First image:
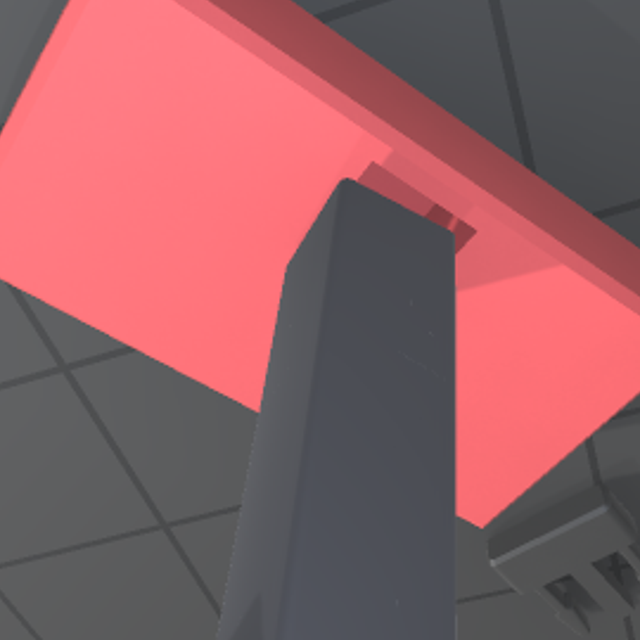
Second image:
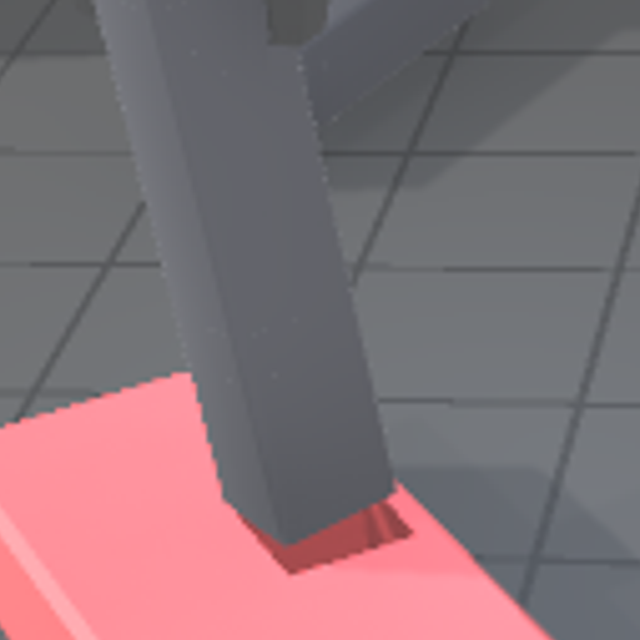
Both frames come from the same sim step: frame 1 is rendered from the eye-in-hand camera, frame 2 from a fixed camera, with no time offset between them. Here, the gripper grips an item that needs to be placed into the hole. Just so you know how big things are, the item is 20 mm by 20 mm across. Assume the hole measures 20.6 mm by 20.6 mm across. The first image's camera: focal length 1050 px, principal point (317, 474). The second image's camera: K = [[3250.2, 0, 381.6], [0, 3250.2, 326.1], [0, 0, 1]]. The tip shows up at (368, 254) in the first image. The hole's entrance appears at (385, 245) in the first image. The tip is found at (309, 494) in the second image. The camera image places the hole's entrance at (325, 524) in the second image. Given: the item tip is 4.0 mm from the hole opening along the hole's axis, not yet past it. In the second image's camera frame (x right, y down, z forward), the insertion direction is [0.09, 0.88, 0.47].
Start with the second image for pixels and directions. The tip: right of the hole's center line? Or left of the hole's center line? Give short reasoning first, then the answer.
Tip at (309, 494), hole at (325, 524)
Gap along the axis ≈ 4.0 mm
Pushed straight in, it lands at (312, 517)
Its miss has a component of 12.4 px left
Scale that way ≈ 6.76 px/mm
Offset = 12.4 / 6.76 = 1.8 mm
Answer: left

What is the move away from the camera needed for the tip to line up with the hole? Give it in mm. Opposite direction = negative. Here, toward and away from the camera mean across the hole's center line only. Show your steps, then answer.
The second image: tip at (309, 494), hole at (325, 524)
The first image: tip at (368, 254), hole at (385, 245)
Let g be the gap along the axis, d the offset away from the second image's camera, and s the offset to the right in the second image
s ≈ -1.8 mm
In the second image it looks 4.5 mm out along the axis: 0.85 g + 0.52 d = 4.5
In the first image it looks 1.1 mm out along the axis: 0.52 g - 0.76 d - 0.4 s = 1.1
Solving: g = 3.9 mm, d = 2.2 mm
Answer: -2.2

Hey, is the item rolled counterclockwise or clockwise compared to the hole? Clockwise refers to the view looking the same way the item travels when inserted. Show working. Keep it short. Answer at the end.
Across its tip, its midline runs from (252, 523) to (366, 467)
Matched to the hole, that would run from (248, 520) to (369, 470)
So it's rolled about 7° counterclockwise
Answer: counterclockwise

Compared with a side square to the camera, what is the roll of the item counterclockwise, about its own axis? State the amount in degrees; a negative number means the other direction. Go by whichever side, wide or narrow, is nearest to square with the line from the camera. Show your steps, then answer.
Across its tip, its midline runs from (252, 523) to (366, 467)
Square to the camera, that would run from (243, 511) to (375, 478)
So it's rolled about 24° counterclockwise
Answer: 24

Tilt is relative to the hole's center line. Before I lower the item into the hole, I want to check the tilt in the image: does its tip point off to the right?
Yes

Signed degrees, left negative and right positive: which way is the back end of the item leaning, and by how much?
-6°

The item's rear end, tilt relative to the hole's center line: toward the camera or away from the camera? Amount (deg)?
away, 1 degree

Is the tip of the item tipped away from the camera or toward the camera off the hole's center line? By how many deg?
toward, 1 degree
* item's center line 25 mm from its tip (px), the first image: (358, 358)
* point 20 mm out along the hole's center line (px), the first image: (392, 318)
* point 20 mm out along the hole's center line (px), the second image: (311, 406)
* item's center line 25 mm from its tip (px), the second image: (274, 349)
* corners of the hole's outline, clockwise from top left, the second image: (234, 513), (359, 473), (417, 534), (289, 576)
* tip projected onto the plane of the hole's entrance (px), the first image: (367, 240)
